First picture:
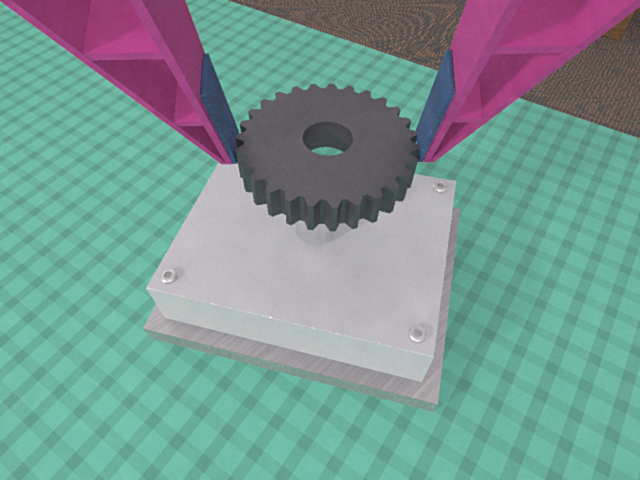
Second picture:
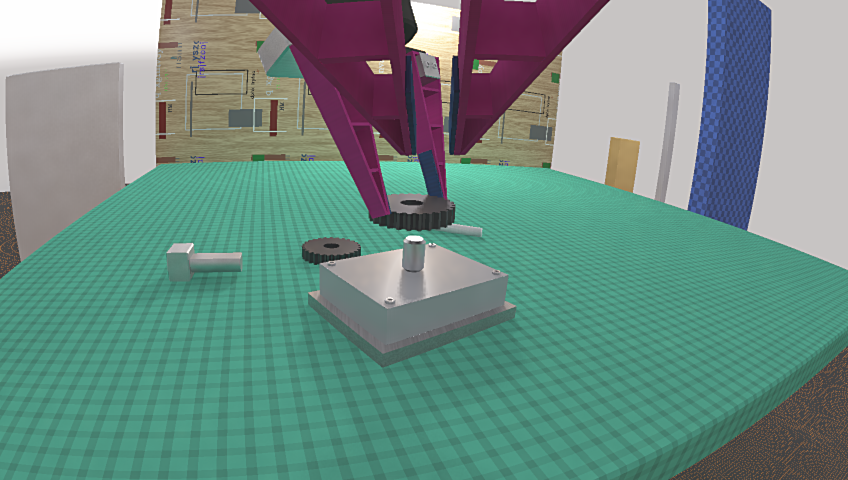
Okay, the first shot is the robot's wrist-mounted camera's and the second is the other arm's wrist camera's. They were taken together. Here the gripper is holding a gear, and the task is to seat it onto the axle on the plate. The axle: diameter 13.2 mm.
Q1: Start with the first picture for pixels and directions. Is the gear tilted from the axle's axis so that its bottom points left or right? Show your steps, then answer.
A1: Bottom at x=326, y=163
10 mm back along its center line: x=327, y=135
If it were straight, that would be at x=326, y=135
The difference has a component of 1.6 px right
At about 3.75 px/mm, that's 1.6 / 3.75 = 0.4 mm
Its top leans asin(0.4 / 10) = 2° that way, so its bottom points left
Answer: Left
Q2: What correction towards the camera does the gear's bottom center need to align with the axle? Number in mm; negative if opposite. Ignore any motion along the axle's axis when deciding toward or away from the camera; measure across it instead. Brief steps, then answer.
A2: The first picture: bottom at x=326, y=163, axle at x=313, y=193
The second picture: bottom at x=411, y=218, axle at x=414, y=238
Let g be the gap along the axis, d the offset away from the first picture's camera, and s the offset to the right in the first picture
s ≈ 4.0 mm
In the first picture it looks 8.3 mm out along the axis: 0.69 g + 0.73 d - 0.02 s = 8.3
In the second picture it looks 11.3 mm out along the axis: 0.96 g - 0.16 d - 0.24 s = 11.3
Solving: g = 12.7 mm, d = -0.5 mm
Answer: -0.5
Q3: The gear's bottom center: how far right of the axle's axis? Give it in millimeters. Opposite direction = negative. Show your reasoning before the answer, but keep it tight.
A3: Bottom at x=326, y=163, axle at x=313, y=193
Gap along the axis ≈ 12.7 mm
Pushed straight on, it lands at x=326, y=194
Its miss has a component of 12.8 px right
Scale that way ≈ 3.24 px/mm
Offset = 12.8 / 3.24 = 4.0 mm
Answer: 4.0
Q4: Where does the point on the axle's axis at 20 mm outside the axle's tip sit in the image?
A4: x=311, y=142
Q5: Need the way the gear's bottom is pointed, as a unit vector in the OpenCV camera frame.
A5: [-0.02, 0.58, 0.81]
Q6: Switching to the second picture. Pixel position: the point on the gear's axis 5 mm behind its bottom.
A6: x=411, y=209
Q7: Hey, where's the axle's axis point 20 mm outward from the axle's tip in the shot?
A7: x=417, y=205
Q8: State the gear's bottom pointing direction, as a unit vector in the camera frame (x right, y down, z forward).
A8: [-0.04, 0.95, 0.32]
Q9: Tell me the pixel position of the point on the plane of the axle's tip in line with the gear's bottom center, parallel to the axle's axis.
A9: x=410, y=239
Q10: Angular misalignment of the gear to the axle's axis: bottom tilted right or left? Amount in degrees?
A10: Right, 2°
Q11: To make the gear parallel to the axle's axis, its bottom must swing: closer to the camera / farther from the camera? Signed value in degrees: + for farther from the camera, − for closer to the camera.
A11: -2
